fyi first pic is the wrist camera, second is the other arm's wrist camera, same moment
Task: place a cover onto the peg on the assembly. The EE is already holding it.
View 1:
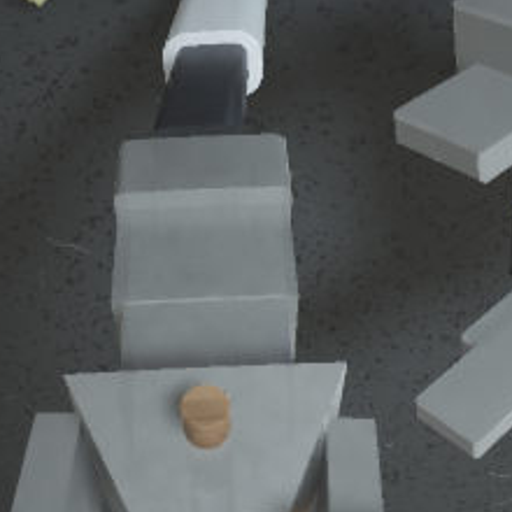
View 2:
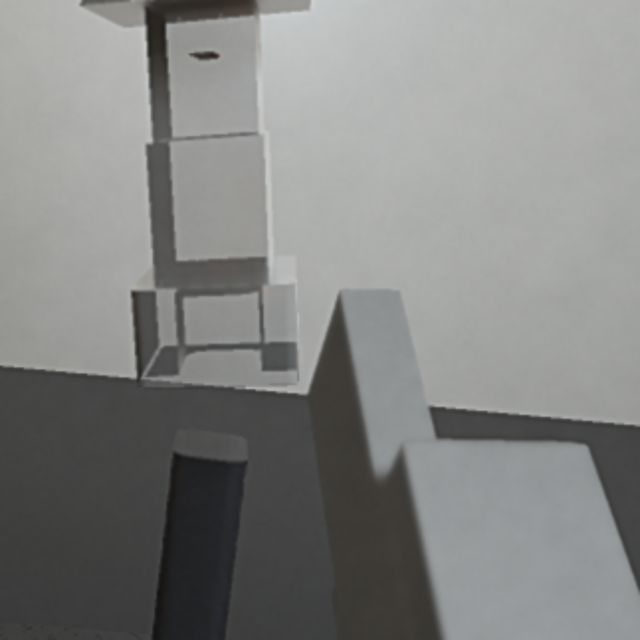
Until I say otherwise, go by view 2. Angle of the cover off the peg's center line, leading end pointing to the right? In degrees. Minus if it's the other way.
9
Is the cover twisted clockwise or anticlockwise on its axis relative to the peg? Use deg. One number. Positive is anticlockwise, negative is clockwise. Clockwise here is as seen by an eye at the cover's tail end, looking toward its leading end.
-4
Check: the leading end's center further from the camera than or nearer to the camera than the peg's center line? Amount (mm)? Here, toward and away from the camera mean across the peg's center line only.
3 mm nearer
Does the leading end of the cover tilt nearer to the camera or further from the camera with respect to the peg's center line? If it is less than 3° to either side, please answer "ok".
further
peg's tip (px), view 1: x=196, y=152
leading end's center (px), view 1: x=204, y=186
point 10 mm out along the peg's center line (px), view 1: x=191, y=176
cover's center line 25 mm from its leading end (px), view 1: x=205, y=283
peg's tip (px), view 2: x=210, y=444
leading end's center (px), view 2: x=223, y=363
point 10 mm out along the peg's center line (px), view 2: x=218, y=385
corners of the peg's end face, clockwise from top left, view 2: x=177, y=427, x=246, y=436, x=248, y=463, x=171, y=453
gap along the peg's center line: 14 mm
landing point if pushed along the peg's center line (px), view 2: x=212, y=449
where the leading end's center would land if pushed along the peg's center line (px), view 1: x=209, y=149
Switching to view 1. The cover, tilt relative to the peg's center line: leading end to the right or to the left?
left
